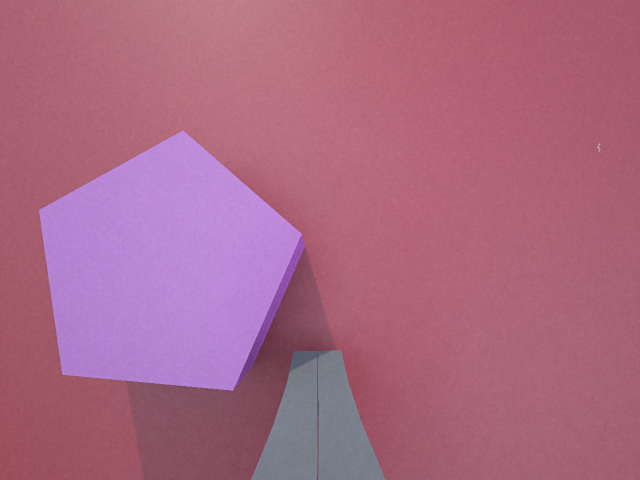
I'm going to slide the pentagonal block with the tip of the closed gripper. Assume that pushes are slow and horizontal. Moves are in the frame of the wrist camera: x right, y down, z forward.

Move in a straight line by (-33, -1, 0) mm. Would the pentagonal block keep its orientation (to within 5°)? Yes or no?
No

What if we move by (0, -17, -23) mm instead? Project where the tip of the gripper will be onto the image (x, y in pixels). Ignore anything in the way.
(317, 322)

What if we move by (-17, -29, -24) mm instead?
(244, 271)

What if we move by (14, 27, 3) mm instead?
(363, 445)

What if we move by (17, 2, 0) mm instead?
(373, 369)
